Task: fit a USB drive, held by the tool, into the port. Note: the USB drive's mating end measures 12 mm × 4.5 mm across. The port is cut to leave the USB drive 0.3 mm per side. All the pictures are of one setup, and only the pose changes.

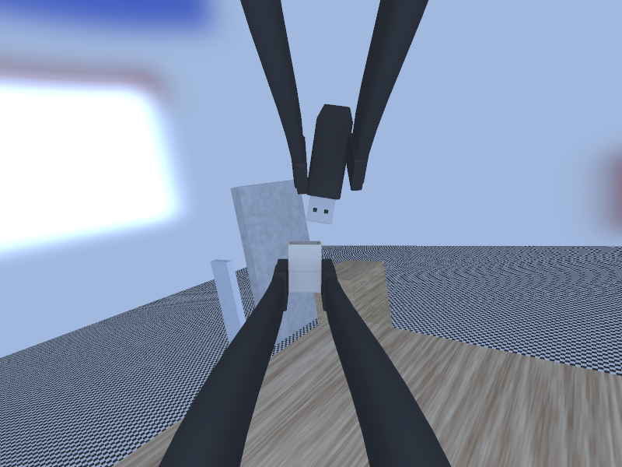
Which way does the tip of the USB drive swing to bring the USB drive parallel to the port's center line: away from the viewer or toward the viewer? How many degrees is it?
1.1° toward

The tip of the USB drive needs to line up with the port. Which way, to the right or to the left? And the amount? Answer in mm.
6.7 mm left

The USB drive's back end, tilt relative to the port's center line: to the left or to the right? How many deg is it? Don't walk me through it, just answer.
8.3° right

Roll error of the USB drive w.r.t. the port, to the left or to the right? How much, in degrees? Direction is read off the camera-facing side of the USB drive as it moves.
6.7° left

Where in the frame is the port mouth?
(304, 242)

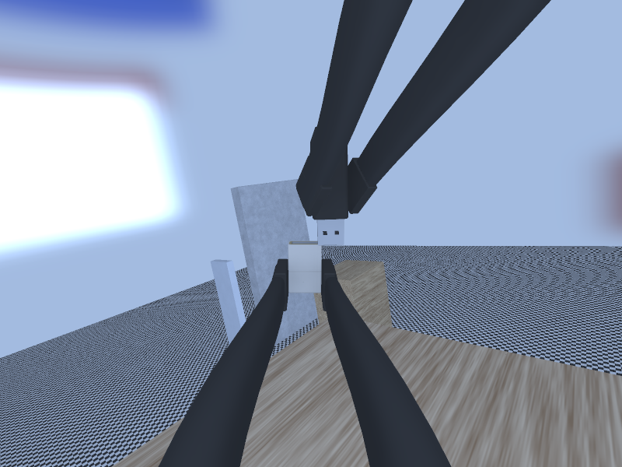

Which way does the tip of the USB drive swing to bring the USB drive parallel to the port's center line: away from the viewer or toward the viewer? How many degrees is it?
1.2° away

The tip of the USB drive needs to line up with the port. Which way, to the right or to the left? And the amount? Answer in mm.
12.2 mm left

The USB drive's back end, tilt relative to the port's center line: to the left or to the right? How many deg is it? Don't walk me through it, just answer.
2.1° left

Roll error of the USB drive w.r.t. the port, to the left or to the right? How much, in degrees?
0.5° left

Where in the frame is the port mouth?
(304, 242)

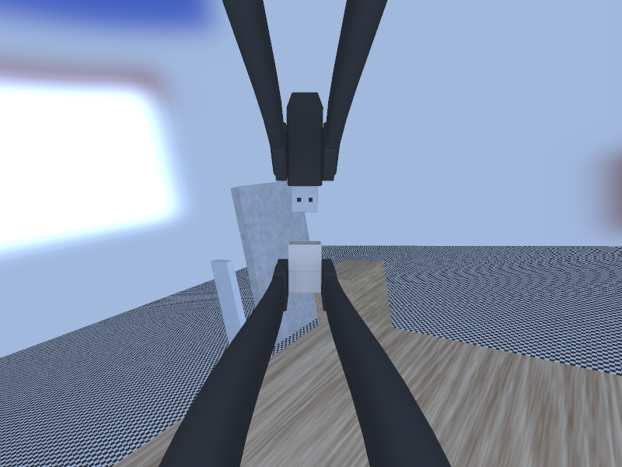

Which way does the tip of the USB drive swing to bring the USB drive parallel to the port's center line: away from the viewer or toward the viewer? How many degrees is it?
0.0°

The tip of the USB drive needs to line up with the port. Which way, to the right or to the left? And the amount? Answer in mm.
0.0 mm

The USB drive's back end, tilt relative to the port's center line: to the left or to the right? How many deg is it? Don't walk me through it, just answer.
0.0°

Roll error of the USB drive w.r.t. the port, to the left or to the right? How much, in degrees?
0.0°

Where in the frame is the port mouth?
(304, 242)

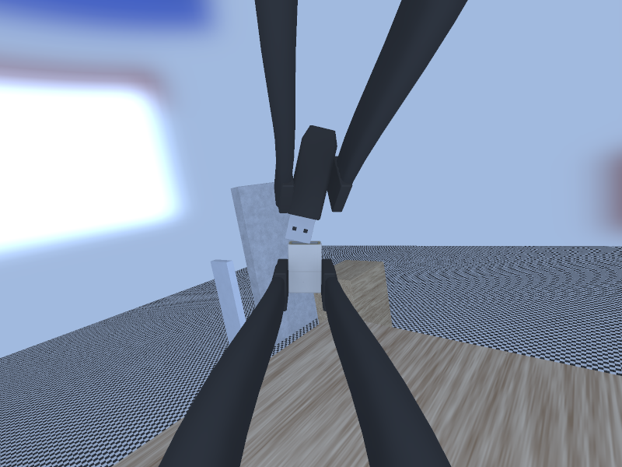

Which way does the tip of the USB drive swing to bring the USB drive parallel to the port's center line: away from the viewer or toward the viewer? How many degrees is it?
0.2° away

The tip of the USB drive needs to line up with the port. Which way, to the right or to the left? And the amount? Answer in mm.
3.5 mm right

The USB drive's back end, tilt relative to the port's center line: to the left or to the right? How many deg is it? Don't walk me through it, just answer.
12.7° right

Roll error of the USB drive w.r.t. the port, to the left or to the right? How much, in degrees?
0.8° right

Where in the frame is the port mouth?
(304, 242)

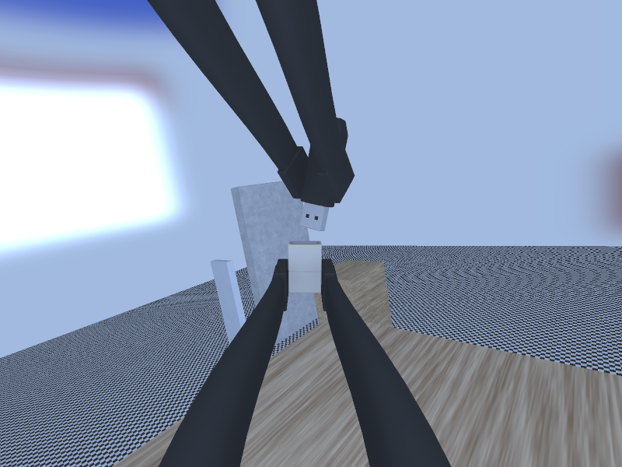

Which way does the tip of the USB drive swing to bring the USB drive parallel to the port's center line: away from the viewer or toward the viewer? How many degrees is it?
1.2° away

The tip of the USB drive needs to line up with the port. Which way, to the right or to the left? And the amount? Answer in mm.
3.6 mm left

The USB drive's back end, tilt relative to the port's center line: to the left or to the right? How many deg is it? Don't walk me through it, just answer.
10.4° right

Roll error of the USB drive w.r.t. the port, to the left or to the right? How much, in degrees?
36.5° left

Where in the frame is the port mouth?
(304, 242)

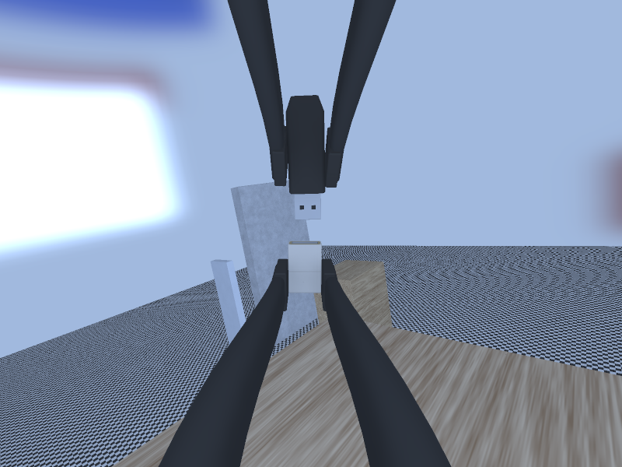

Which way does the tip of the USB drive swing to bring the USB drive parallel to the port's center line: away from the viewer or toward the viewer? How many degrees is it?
4.6° toward

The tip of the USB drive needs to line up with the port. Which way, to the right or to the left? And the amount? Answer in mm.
1.6 mm left

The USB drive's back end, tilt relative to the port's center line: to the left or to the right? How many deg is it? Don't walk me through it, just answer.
1.8° left

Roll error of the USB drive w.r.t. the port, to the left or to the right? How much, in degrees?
2.0° left

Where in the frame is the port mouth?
(304, 242)

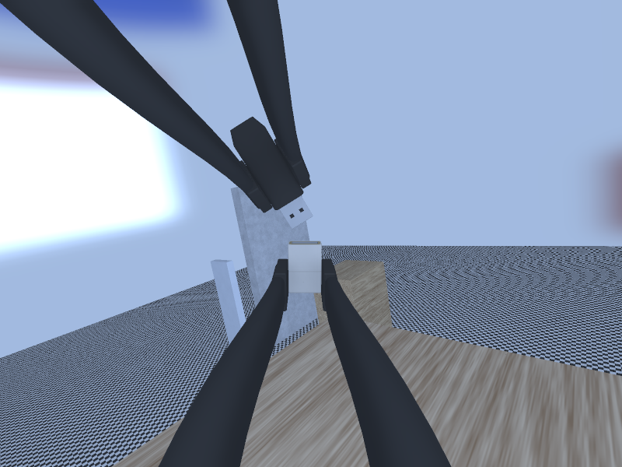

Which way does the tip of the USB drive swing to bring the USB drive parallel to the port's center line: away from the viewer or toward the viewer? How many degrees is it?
9.6° toward

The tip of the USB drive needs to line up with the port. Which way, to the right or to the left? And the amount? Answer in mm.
1.3 mm right

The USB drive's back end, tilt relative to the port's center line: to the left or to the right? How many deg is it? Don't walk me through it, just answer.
30.5° left

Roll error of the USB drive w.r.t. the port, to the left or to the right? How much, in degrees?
7.3° right

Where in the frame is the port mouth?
(304, 242)

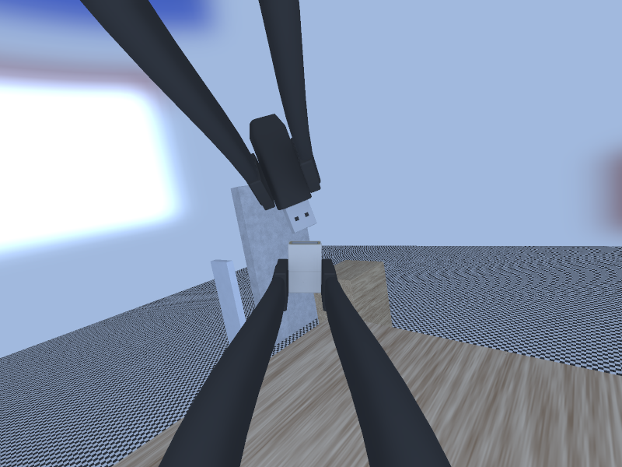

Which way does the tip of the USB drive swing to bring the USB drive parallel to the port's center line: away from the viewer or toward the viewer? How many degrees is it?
1.1° away

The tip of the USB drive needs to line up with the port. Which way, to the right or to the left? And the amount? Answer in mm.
0.2 mm right

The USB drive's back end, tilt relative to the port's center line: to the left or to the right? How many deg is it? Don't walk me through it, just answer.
20.8° left

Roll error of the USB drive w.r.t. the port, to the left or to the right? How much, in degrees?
24.3° right

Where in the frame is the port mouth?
(304, 242)
